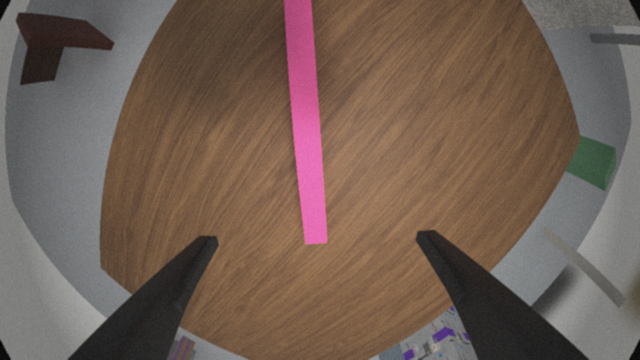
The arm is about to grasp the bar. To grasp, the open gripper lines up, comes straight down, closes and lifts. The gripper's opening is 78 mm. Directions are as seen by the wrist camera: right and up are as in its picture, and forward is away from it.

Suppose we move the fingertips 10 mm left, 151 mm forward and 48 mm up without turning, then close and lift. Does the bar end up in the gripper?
Yes.

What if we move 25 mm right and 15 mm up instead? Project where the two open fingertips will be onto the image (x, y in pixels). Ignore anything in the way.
(278, 204) and (467, 196)

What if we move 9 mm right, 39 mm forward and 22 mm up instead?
(263, 183) and (403, 179)

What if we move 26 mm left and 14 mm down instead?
(172, 265) and (350, 273)

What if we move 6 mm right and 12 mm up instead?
(230, 210) and (430, 204)
